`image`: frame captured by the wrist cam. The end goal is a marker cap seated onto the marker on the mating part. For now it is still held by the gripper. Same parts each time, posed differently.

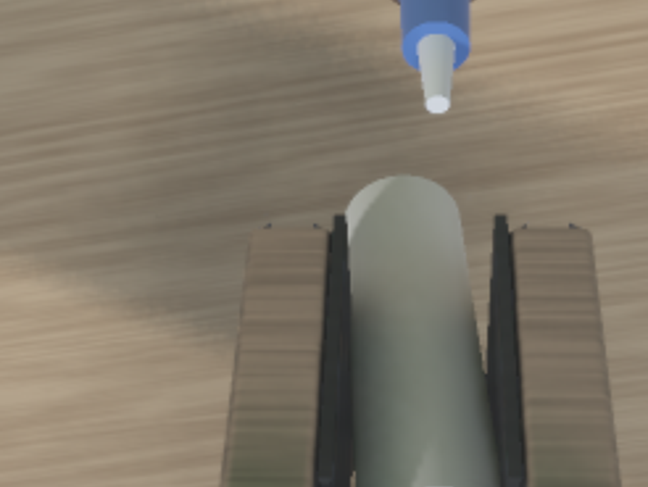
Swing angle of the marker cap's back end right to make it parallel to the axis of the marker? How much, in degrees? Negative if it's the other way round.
-3
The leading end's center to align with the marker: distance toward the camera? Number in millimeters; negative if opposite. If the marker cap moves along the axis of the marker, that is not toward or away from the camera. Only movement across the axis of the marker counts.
1
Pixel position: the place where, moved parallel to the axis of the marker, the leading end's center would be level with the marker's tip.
(401, 109)

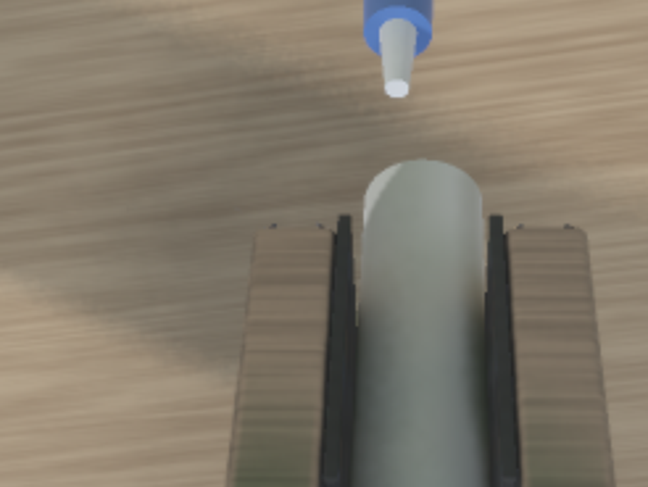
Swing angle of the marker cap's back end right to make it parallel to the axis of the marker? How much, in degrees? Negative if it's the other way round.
1
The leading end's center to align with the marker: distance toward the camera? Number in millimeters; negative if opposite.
0
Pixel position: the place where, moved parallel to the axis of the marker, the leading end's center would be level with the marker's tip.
(423, 87)

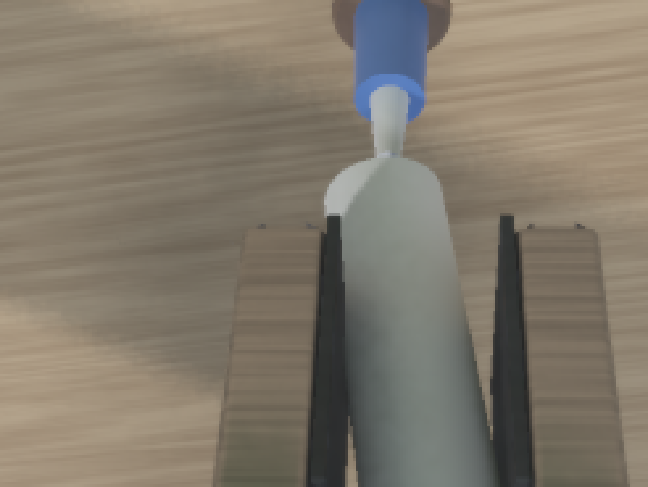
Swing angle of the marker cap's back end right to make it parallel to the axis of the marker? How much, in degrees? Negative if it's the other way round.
-8
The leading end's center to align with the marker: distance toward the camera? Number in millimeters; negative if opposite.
-2
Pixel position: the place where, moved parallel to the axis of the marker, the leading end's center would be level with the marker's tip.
(384, 143)

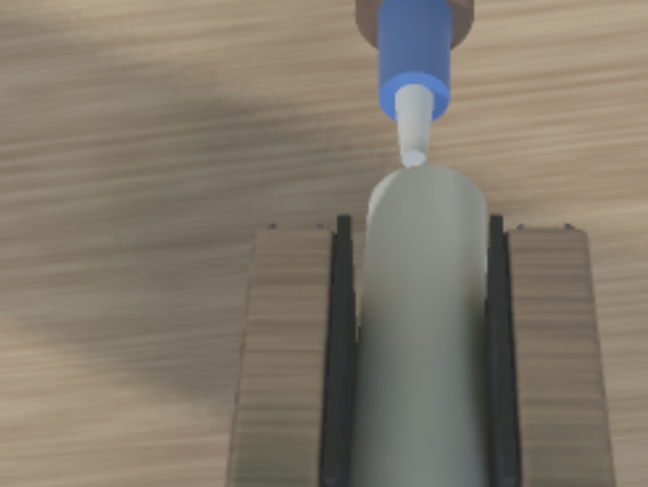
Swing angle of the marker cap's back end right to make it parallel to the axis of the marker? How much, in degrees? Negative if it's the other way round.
1
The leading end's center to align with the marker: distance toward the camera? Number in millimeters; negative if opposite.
-1
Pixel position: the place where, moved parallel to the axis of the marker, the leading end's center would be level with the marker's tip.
(427, 155)
